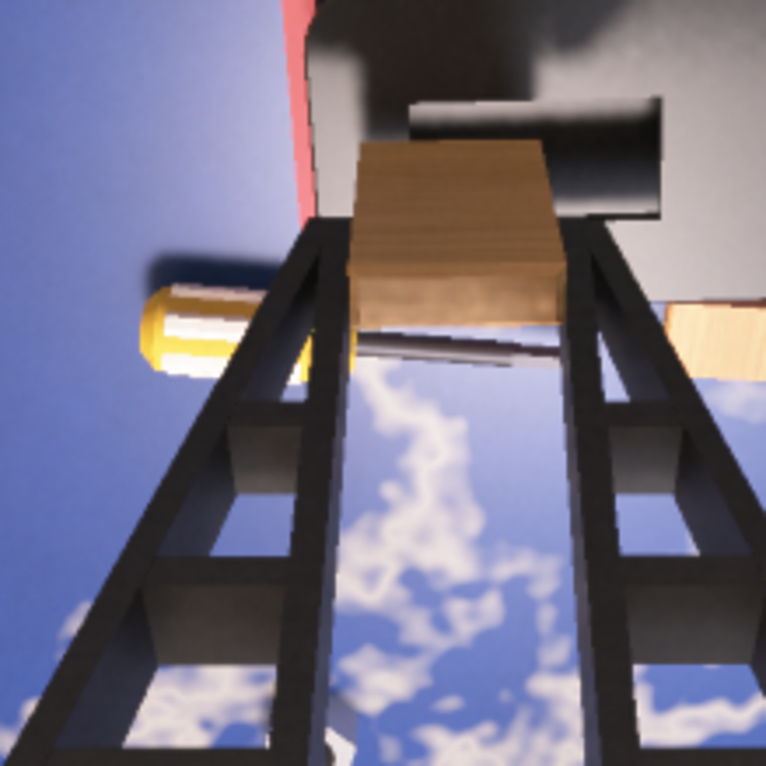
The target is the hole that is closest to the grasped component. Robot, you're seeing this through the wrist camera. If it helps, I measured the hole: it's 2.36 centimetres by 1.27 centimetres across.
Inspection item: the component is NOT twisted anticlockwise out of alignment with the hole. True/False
True
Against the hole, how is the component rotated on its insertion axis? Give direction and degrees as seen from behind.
Clockwise 2°
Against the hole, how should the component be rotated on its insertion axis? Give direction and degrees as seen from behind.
Anticlockwise 2°
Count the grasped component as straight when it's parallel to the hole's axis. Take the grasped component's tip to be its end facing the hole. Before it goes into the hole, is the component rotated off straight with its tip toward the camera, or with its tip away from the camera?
It's rotated with its tip away from the camera.
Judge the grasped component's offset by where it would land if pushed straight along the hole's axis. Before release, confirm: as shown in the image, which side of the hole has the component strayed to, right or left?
Left
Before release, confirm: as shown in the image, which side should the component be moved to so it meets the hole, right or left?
Right
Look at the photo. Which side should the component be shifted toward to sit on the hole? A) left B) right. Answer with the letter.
B
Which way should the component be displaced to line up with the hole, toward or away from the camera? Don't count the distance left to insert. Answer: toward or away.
away
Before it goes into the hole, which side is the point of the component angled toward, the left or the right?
It's angled toward the left.
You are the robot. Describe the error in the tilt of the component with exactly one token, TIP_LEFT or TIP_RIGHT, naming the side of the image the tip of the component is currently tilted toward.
TIP_LEFT
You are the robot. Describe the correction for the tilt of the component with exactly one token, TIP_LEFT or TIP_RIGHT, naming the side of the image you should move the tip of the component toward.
TIP_RIGHT
